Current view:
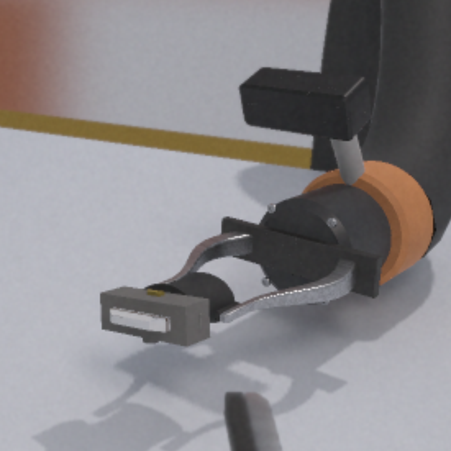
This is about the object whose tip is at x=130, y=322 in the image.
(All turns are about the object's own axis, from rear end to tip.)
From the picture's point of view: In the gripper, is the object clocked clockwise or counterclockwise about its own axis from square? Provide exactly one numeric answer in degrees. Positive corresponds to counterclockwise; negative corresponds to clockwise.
+10

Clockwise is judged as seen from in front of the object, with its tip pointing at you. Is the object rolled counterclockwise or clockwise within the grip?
Counterclockwise

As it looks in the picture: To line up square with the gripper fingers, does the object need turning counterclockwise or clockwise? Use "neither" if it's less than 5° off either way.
Clockwise
